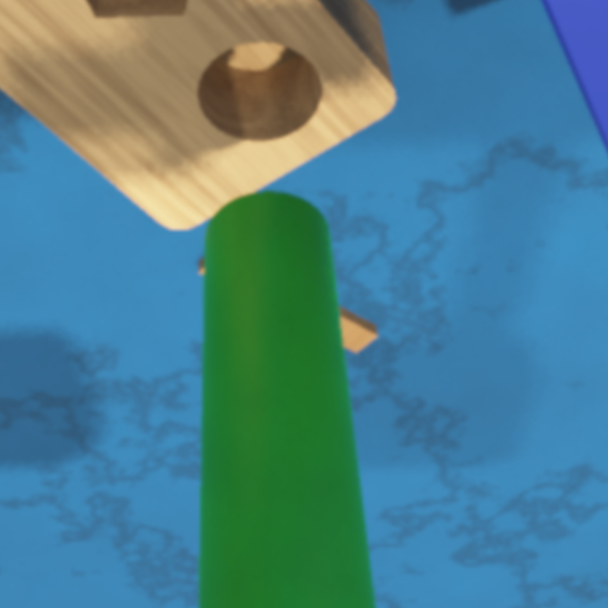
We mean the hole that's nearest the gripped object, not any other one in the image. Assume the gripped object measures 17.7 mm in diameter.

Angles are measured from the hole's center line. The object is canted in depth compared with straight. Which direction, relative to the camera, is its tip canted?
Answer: Away from the camera

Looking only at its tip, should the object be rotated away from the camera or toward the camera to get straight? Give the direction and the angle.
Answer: Toward the camera, 3°

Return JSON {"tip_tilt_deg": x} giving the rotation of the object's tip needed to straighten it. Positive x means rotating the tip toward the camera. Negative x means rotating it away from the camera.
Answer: {"tip_tilt_deg": 3}
